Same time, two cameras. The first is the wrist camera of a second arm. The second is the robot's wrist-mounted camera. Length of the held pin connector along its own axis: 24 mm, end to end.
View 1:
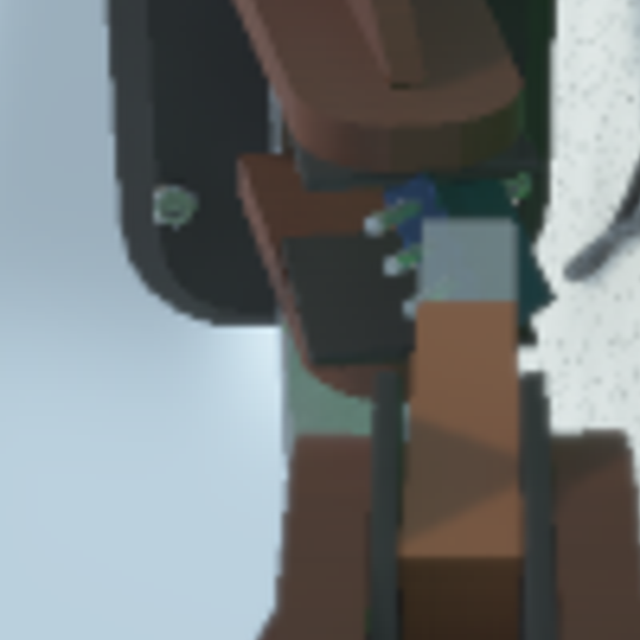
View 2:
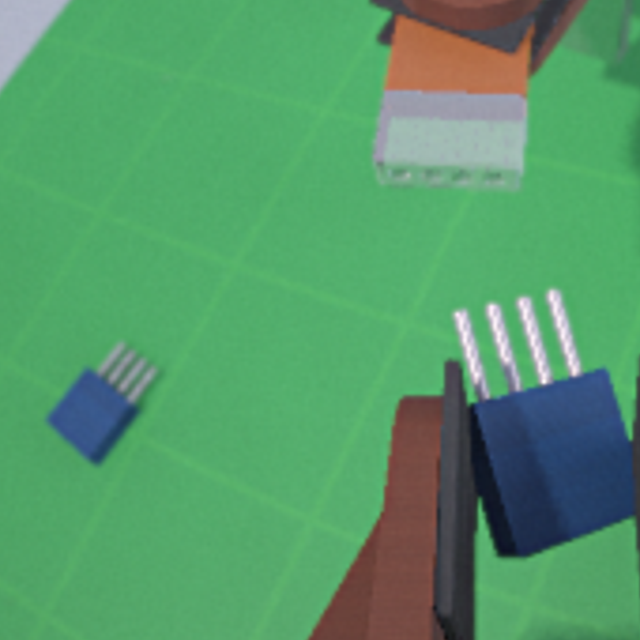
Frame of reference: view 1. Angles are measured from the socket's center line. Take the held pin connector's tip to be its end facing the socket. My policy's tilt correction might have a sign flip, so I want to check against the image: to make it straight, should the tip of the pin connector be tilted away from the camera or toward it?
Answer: The tip should be tilted away from the camera.
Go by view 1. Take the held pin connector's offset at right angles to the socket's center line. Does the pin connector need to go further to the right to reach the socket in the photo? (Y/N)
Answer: Y
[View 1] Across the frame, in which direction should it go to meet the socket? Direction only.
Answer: right
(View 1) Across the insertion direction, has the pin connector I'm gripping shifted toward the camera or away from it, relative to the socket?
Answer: It has shifted away from the camera.
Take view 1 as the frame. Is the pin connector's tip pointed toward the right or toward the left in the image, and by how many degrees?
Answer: Toward the left, 20.0°
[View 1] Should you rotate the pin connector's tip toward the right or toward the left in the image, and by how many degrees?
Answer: Toward the right, 20.0°
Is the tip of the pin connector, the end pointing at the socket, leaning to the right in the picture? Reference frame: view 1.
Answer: No
